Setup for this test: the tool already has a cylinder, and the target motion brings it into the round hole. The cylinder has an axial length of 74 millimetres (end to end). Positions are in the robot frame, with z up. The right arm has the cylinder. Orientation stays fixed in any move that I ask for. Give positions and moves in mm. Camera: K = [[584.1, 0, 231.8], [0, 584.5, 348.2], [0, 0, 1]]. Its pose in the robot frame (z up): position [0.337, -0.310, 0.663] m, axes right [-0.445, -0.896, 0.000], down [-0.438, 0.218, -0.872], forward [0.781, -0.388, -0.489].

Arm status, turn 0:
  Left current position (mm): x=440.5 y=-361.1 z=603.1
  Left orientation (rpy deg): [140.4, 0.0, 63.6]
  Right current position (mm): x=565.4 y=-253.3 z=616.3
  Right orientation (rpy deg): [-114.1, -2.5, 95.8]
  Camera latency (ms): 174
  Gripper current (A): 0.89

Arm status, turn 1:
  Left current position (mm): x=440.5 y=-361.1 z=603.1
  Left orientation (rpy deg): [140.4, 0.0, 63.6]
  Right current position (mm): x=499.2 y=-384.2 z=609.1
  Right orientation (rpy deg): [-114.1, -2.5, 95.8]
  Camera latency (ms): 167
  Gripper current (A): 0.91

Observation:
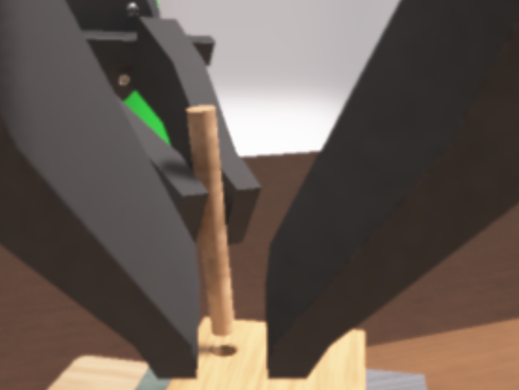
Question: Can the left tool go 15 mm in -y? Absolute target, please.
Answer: x=440.5 y=-376.1 z=603.1
